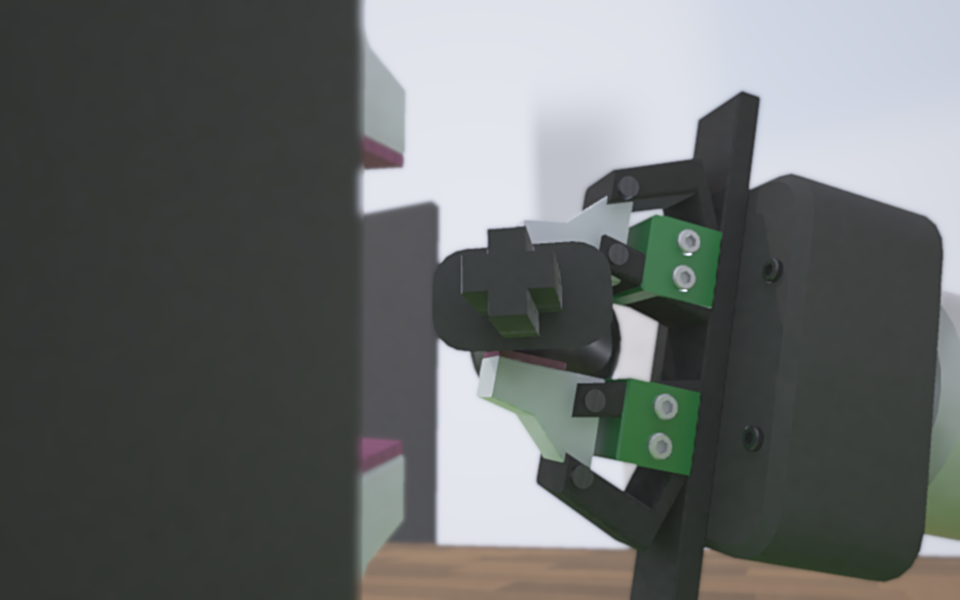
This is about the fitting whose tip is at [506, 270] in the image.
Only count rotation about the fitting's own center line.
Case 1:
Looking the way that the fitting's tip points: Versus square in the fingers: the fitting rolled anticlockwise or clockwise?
clockwise
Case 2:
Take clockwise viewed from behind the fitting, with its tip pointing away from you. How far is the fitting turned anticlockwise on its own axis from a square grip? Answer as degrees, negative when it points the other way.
-12
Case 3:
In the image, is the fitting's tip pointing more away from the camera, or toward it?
toward
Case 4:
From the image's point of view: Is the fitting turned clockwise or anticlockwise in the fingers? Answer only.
anticlockwise
